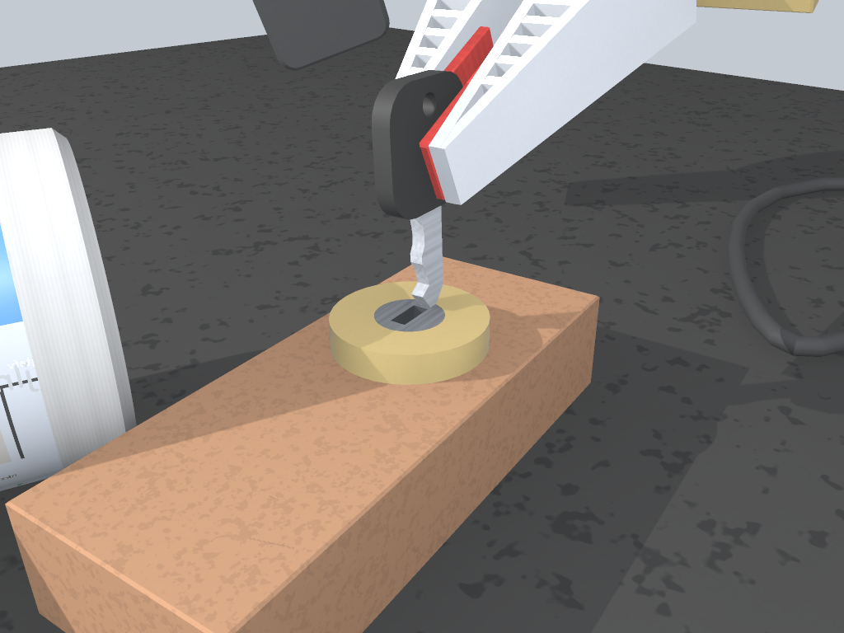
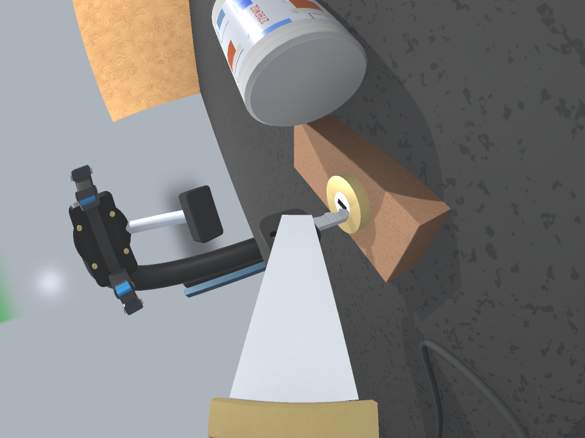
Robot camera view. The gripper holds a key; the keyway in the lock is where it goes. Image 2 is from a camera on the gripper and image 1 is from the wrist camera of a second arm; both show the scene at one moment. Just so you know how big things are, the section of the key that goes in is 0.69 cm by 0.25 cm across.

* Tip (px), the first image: [427, 303]
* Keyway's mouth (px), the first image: [409, 314]
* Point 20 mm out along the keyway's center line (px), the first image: [407, 210]
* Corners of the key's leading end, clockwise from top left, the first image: [419, 304], [425, 300], [436, 303], [430, 307]
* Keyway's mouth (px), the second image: [342, 205]
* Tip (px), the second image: [347, 213]
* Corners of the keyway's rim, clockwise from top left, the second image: [338, 198], [346, 207], [345, 212], [337, 202]
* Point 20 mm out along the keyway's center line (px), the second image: [305, 217]
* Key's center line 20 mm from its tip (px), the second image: [310, 225]
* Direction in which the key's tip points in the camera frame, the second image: [0.91, -0.29, 0.31]
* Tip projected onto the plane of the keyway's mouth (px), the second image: [348, 212]
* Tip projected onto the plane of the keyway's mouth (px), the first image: [427, 304]

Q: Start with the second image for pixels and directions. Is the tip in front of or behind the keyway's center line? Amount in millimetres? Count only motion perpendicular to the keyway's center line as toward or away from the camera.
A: 2.9 mm in front

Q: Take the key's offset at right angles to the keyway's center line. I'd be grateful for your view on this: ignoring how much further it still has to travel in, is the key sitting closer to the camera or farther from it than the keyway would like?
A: closer

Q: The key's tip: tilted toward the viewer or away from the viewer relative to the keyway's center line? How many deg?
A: 1.6 degrees away

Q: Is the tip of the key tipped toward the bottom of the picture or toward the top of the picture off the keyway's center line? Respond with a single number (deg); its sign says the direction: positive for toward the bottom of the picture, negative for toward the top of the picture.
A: 1.2

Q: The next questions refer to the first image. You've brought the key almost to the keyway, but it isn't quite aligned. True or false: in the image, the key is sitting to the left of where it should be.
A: False

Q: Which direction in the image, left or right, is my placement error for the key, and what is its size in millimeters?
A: Right, 3.4 mm

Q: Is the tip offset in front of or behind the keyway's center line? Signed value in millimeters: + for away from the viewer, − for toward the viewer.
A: 4.1

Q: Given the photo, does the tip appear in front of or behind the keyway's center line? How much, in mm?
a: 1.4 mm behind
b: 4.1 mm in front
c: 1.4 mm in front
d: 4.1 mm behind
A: d
